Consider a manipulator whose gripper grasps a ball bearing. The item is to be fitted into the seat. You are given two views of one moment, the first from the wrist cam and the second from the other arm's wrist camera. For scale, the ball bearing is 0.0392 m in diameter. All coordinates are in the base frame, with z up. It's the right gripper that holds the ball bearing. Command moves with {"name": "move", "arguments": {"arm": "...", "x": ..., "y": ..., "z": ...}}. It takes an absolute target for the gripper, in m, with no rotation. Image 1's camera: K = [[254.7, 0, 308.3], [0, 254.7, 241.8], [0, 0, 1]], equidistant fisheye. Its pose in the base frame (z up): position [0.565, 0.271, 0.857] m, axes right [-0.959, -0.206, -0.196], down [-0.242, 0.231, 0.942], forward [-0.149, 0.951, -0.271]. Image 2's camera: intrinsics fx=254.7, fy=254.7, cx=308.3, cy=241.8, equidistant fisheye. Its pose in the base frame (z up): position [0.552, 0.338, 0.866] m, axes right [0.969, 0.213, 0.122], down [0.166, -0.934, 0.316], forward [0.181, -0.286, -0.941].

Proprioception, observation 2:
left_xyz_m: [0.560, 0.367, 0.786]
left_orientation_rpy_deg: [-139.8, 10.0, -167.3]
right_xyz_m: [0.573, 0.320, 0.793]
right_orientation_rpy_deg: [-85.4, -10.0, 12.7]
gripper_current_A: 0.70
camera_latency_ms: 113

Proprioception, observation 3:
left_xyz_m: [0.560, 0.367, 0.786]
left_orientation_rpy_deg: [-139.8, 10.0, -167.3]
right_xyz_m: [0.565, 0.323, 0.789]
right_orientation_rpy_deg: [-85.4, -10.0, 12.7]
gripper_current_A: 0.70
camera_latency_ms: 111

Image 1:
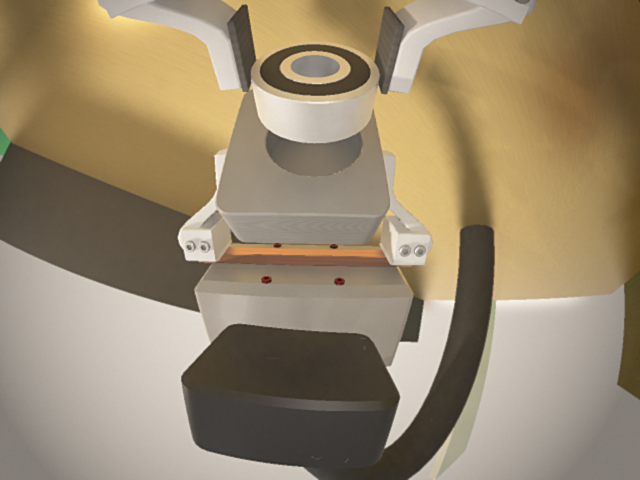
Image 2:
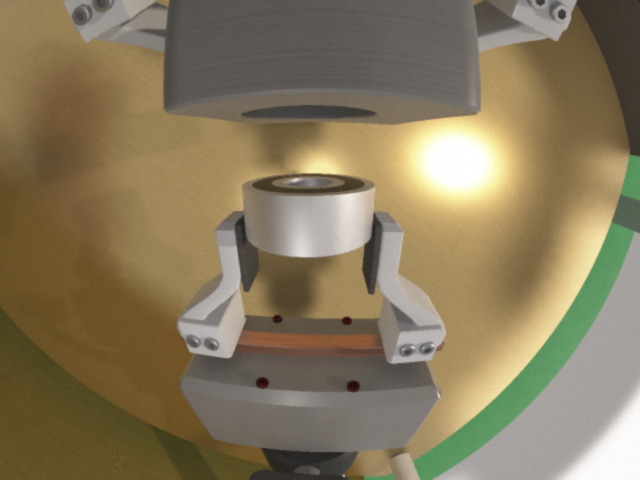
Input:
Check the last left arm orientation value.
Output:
[-139.8, 10.0, -167.3]
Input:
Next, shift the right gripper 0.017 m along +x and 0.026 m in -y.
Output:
{"name": "move", "arguments": {"arm": "right", "x": 0.582, "y": 0.297, "z": 0.789}}
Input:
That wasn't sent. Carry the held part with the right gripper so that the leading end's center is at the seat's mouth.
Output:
{"name": "move", "arguments": {"arm": "right", "x": 0.561, "y": 0.343, "z": 0.788}}
